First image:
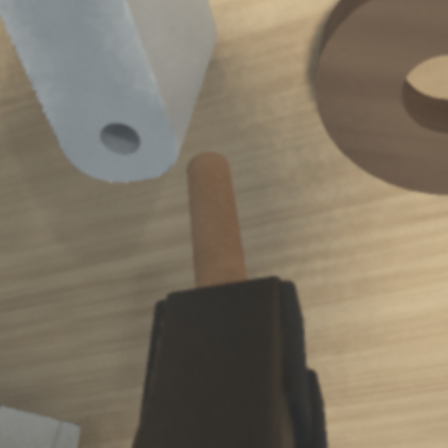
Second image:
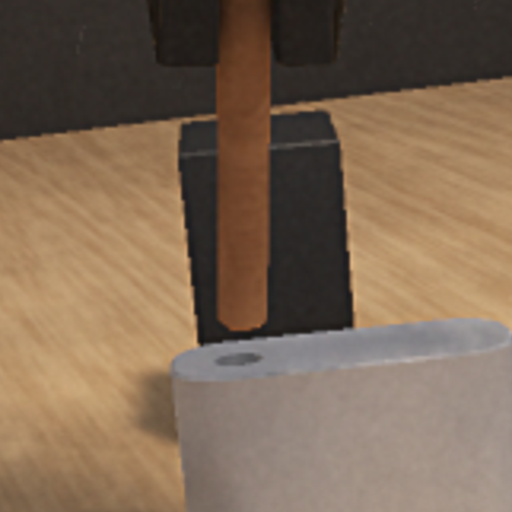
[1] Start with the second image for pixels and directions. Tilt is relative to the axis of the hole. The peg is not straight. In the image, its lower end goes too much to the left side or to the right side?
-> left

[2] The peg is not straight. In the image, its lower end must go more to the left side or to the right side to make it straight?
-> right

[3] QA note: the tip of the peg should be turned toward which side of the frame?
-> Right

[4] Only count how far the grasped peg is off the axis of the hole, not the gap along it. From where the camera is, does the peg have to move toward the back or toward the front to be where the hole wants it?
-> back

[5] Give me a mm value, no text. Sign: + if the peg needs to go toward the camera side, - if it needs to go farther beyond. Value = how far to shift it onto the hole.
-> -18

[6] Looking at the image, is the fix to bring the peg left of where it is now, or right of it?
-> The fix is to bring it left.

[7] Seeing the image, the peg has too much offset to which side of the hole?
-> The right

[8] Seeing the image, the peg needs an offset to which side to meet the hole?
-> The left

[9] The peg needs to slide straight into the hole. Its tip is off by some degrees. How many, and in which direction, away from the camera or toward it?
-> 16 degrees, away from the camera.

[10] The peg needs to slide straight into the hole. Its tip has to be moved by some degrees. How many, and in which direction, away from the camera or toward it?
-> 16 degrees, toward the camera.
